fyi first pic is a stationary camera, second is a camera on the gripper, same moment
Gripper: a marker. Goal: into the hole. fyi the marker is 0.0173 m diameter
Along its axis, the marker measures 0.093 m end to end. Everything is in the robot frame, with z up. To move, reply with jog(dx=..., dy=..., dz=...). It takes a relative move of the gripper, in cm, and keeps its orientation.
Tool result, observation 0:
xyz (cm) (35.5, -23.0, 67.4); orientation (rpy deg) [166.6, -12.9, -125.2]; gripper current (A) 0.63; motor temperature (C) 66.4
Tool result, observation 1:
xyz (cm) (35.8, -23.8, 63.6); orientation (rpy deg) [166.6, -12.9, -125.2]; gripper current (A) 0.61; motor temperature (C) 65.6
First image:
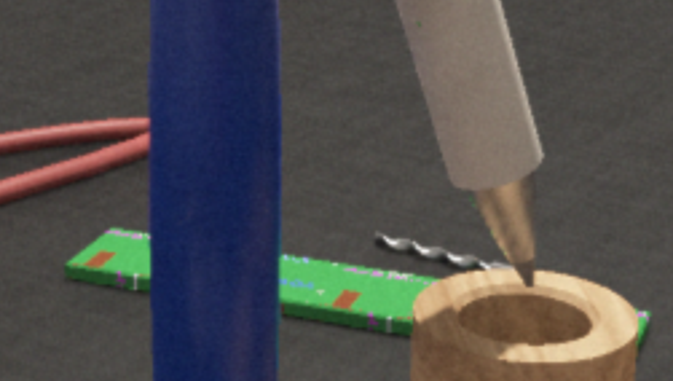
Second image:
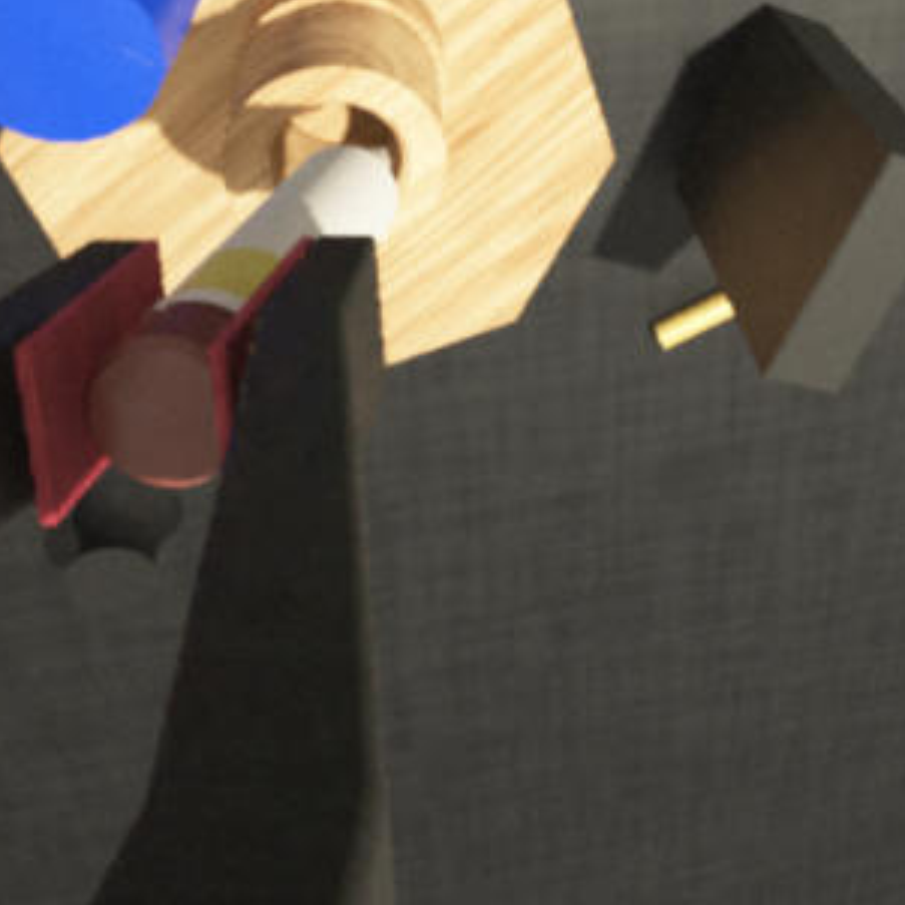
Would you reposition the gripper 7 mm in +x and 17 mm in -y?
jog(dx=0.7, dy=-1.7, dz=0.0)

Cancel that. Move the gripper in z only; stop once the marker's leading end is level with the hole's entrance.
jog(dx=0.0, dy=0.0, dz=-0.2)
